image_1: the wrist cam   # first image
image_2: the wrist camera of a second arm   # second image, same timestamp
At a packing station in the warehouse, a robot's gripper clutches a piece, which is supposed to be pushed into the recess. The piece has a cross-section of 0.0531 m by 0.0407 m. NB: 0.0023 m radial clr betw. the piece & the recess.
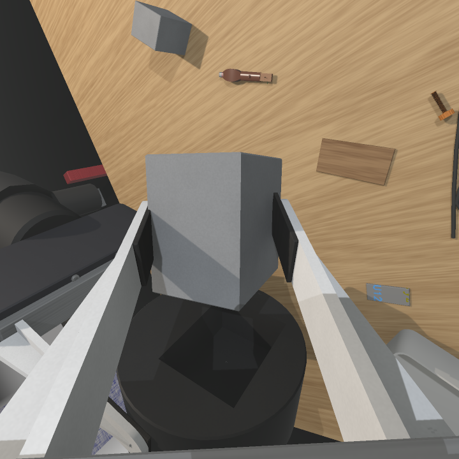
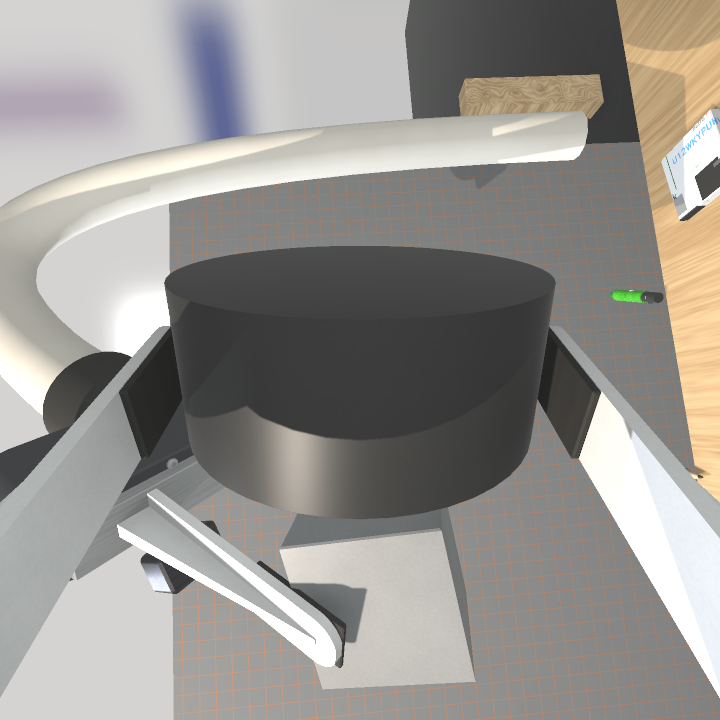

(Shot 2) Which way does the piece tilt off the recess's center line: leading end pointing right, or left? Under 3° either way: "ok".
Left
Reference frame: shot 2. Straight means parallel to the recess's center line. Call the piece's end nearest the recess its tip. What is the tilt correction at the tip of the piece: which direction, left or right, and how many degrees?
Right, 14°
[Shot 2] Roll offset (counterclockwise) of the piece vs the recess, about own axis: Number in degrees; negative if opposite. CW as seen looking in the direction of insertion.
8
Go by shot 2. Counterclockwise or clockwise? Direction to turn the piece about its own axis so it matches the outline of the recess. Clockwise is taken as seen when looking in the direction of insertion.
Clockwise
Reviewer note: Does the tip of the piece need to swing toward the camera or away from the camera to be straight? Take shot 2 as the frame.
The tip needs to swing 9° toward the camera.
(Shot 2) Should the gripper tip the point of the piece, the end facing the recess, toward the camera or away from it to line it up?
Toward the camera
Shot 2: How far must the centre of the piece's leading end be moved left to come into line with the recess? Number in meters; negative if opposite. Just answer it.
0.000
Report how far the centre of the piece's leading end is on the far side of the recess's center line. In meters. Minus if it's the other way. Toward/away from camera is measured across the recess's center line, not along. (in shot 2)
-0.003
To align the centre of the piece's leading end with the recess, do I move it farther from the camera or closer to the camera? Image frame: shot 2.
Farther
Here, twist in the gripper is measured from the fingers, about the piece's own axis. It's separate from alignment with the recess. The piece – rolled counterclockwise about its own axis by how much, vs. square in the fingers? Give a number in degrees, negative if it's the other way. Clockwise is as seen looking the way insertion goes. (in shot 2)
-28
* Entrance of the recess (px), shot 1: [226, 340]
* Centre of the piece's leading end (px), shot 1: [222, 279]
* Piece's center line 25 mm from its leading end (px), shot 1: [221, 229]
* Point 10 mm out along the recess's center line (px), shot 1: [226, 326]
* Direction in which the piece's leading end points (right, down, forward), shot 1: [0.00, 0.98, 0.20]
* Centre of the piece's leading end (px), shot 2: [365, 503]
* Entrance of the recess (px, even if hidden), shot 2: [367, 398]
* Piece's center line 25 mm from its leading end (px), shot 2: [381, 563]
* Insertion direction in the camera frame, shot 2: [0.00, -0.93, -0.36]
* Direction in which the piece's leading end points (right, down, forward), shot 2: [-0.23, -0.95, -0.20]
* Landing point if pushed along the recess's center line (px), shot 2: [366, 402]
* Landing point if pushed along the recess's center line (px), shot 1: [222, 338]
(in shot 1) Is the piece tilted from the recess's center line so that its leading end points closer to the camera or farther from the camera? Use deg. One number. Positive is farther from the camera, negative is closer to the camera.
-16
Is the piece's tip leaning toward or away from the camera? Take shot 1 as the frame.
It's leaning toward the camera.
